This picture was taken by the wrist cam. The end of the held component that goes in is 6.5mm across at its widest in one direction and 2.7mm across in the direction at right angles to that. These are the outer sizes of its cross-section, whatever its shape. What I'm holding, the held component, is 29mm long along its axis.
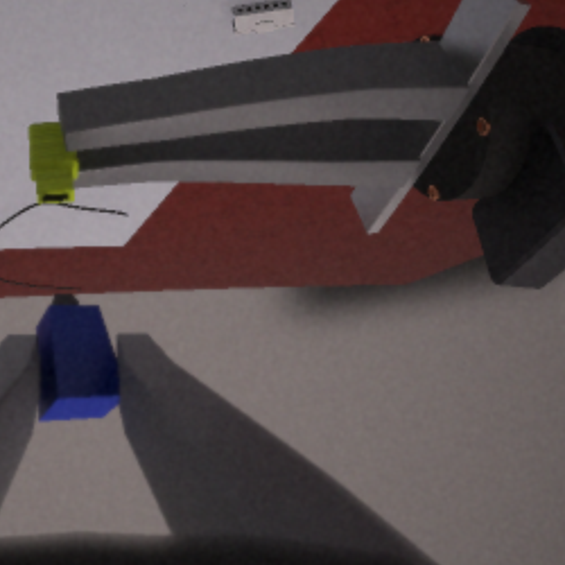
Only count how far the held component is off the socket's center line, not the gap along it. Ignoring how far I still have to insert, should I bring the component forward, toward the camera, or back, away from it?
I should bring it forward.
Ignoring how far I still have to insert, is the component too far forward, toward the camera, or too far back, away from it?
It's too far back.
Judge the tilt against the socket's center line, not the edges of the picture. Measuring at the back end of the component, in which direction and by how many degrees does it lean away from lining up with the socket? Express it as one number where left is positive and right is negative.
-5°
